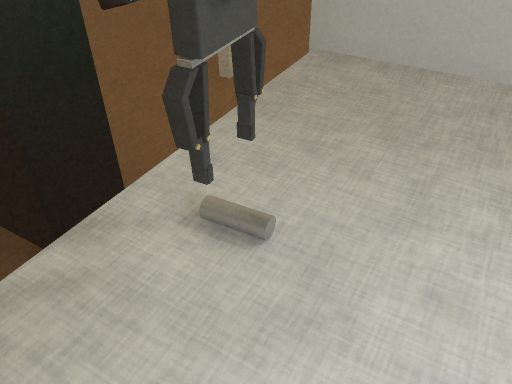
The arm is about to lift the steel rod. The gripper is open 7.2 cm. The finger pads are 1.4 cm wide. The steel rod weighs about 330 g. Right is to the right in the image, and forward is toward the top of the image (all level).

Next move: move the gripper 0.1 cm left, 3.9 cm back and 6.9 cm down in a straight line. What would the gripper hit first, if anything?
The steel rod
